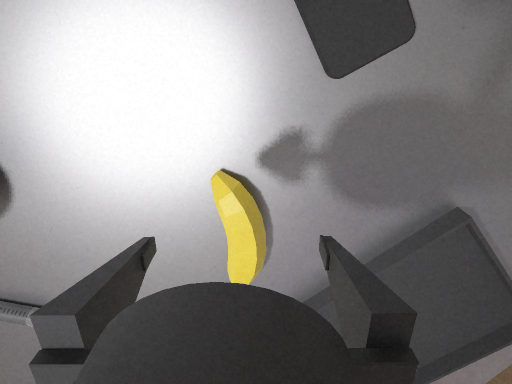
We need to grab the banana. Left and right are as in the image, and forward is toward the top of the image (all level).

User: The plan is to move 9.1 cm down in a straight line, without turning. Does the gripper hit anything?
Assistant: No
